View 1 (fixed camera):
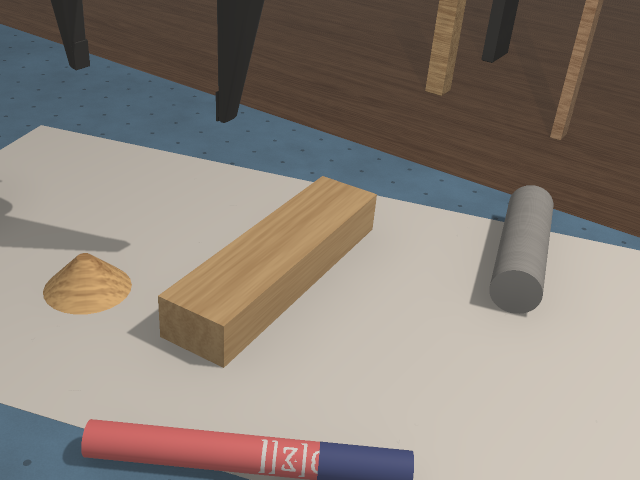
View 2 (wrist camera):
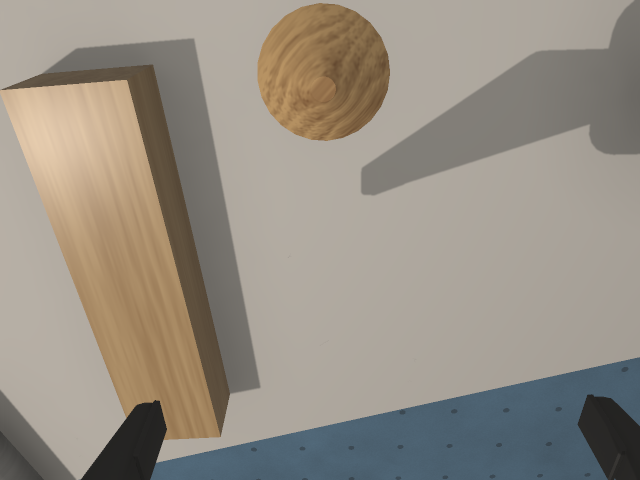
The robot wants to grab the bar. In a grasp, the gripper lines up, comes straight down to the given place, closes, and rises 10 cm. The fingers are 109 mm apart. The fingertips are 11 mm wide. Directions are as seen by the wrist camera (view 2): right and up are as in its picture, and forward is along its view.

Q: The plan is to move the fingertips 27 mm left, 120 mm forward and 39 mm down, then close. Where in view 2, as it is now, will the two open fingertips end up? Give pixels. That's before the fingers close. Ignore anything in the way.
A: [185, 407] and [400, 405]

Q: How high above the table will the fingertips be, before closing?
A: 10 mm

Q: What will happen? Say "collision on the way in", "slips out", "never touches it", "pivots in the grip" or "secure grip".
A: collision on the way in

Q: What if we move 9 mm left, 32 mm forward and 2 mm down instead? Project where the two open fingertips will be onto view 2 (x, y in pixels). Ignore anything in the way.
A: [166, 387] and [501, 382]

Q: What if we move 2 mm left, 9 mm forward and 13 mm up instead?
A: [165, 355] and [556, 349]

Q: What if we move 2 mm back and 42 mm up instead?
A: [161, 255] and [586, 247]
